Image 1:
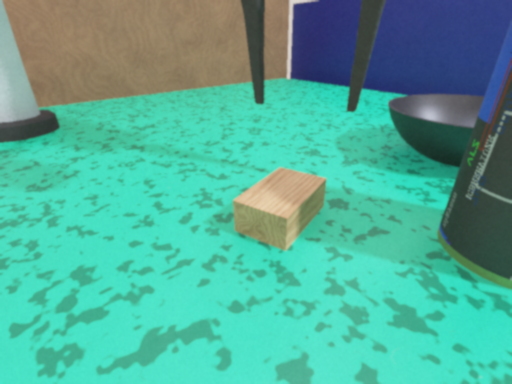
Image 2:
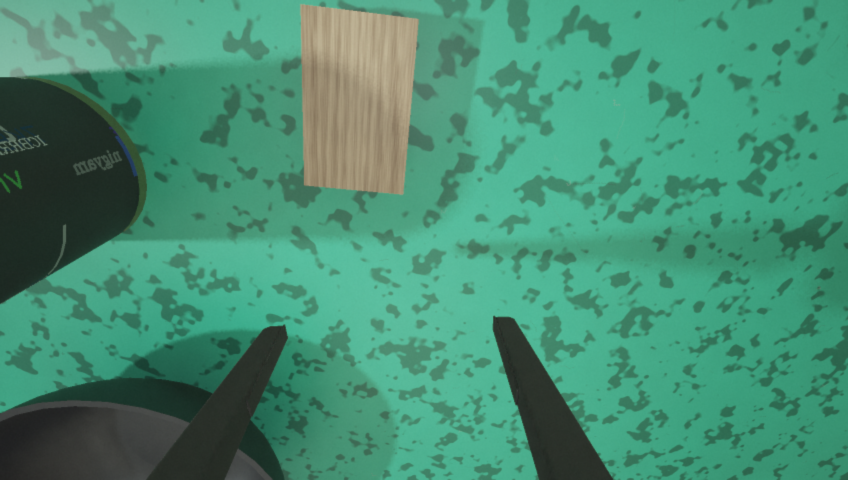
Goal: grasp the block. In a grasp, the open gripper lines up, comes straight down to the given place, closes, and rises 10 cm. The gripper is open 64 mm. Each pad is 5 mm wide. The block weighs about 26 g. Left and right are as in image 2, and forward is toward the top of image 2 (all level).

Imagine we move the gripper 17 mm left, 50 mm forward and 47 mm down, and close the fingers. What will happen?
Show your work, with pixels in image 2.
Open fingertips: [258, 139] and [433, 133]
Their height above the table: 11 mm
Way in: clear.
The fingers overlap it by 11 mm from their tips.
Width at the pads: 36 mm
Once gripped, the pads press on it about 10° from head-on.
Weight: about 26 g
Center of mass: [360, 105], 11 mm horizontally from the middle of where it's gripped
The pads can hold that.
Answer: It's held firmly, and lifts cleanly.
